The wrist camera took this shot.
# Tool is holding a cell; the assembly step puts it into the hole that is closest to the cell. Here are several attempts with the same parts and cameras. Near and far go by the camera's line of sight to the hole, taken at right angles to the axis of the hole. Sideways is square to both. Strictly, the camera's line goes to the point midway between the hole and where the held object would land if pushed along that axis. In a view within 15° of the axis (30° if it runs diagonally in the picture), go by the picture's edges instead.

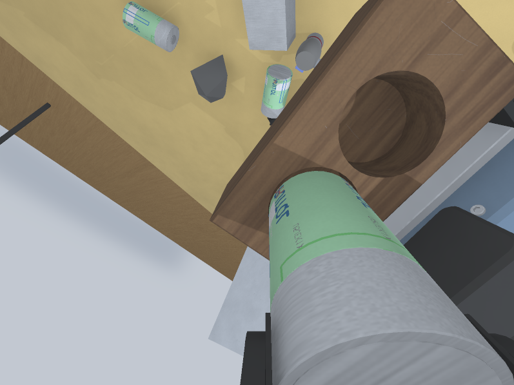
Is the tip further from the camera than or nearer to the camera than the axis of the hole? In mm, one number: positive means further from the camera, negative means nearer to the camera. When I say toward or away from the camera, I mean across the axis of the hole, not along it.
-0.7
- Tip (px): (313, 213)
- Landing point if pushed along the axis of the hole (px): (312, 210)
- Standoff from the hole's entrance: 2.5 mm

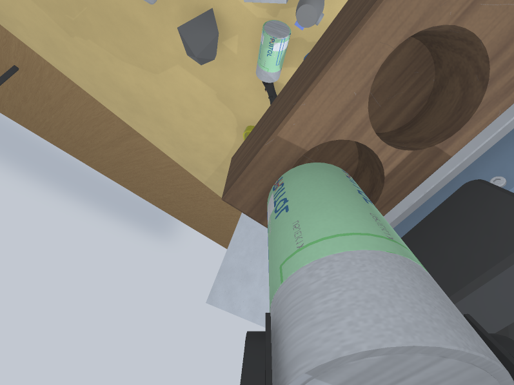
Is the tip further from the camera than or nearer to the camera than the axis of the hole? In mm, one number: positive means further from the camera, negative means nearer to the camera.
1.9
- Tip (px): (312, 204)
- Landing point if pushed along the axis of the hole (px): (312, 204)
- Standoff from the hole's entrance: 0.7 mm

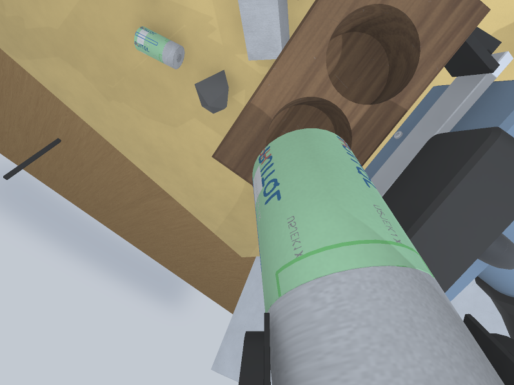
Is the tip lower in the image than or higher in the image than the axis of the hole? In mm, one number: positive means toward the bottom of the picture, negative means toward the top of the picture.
9.8
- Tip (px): (301, 173)
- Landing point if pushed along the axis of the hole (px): (294, 165)
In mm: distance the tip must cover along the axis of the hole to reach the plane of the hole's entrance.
Unclear from nearly end-on: about 14 to 25 mm. A side view would settle it.

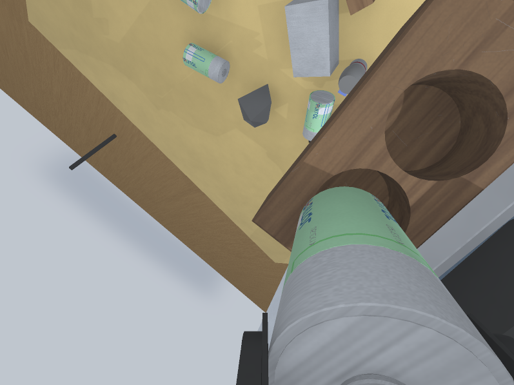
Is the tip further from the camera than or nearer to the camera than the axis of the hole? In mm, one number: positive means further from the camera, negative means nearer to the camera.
2.2
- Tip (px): (342, 229)
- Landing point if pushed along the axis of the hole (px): (342, 227)
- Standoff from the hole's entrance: 1.2 mm

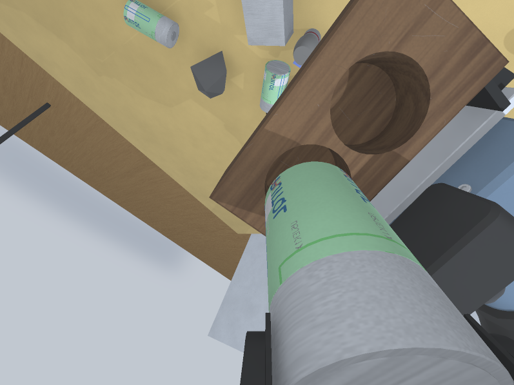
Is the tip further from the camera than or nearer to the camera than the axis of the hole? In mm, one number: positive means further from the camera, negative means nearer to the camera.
1.9
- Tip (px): (310, 204)
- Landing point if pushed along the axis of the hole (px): (305, 193)
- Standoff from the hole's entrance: 11.0 mm

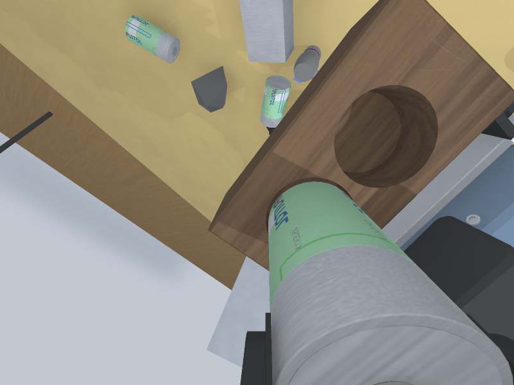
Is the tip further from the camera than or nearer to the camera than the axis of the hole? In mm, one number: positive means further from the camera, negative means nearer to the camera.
0.0
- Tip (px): (311, 223)
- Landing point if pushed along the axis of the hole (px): (310, 221)
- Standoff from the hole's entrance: 2.2 mm

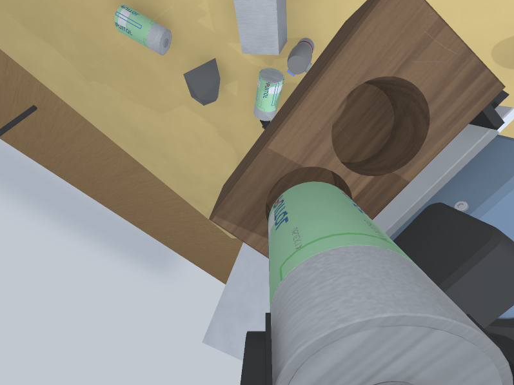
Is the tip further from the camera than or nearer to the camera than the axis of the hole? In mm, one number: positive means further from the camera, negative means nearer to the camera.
2.6
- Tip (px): (311, 223)
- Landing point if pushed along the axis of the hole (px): (308, 215)
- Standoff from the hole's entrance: 6.9 mm

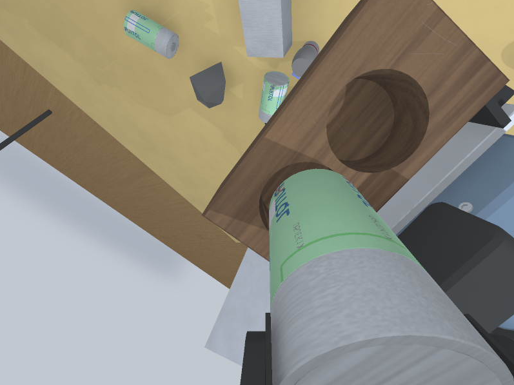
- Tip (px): (313, 211)
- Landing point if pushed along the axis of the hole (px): (311, 206)
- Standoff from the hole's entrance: 4.9 mm
